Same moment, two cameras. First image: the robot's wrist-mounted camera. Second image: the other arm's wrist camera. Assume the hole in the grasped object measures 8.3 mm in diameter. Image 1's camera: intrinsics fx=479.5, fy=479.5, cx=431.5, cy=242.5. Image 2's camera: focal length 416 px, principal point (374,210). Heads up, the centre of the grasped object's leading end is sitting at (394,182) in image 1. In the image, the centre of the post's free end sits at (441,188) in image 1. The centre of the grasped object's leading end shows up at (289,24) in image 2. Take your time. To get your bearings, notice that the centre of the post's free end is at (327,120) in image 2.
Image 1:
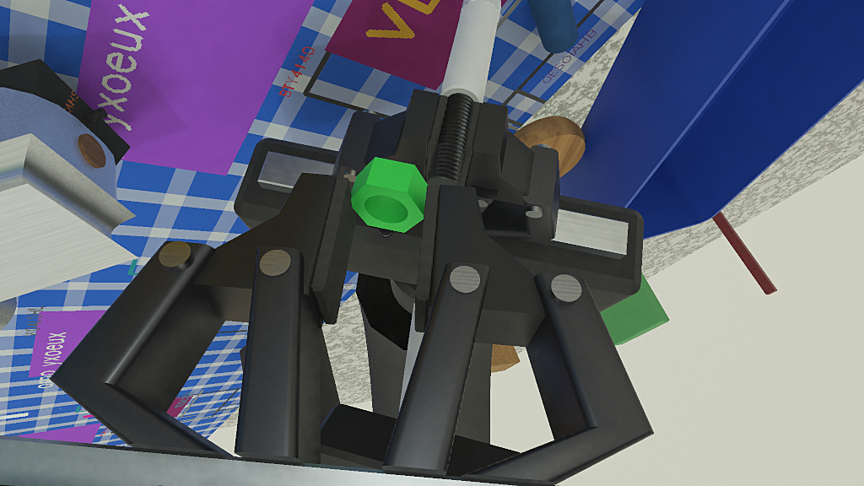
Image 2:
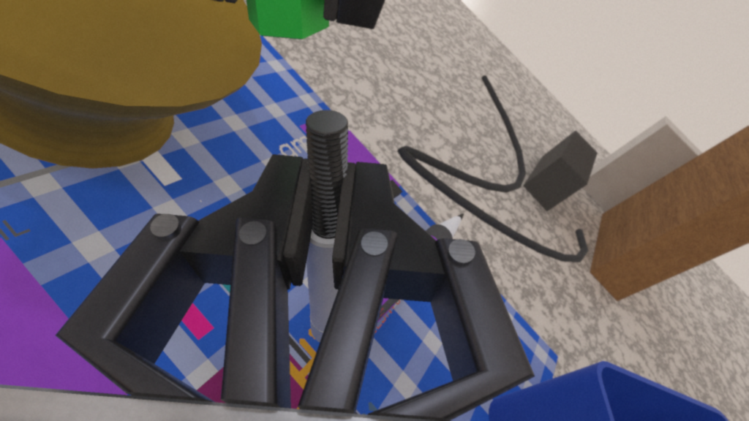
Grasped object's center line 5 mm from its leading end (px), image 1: (388,202)
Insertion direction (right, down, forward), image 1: [0.18, -0.83, 0.53]
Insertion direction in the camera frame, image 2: [-0.07, 0.70, 0.71]
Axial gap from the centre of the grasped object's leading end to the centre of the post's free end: 11 mm
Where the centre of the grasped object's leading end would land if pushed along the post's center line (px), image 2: (293,80)
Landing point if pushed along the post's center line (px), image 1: (406,140)
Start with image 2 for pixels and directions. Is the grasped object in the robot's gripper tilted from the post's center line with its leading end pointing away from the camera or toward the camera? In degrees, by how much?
Toward, 1 degree
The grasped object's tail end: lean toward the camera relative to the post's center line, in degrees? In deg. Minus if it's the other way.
-1
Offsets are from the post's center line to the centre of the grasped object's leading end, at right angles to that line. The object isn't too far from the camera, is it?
Yes, it is.
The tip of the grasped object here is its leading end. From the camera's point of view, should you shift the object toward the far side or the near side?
The near side
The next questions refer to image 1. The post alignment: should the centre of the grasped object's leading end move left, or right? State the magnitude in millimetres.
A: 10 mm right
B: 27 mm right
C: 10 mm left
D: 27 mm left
A
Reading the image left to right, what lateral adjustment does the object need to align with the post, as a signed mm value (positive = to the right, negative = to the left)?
+10 mm
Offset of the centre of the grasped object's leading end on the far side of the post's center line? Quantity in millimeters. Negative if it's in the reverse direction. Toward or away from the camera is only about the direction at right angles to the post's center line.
-12
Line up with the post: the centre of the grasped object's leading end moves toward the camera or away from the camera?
Away
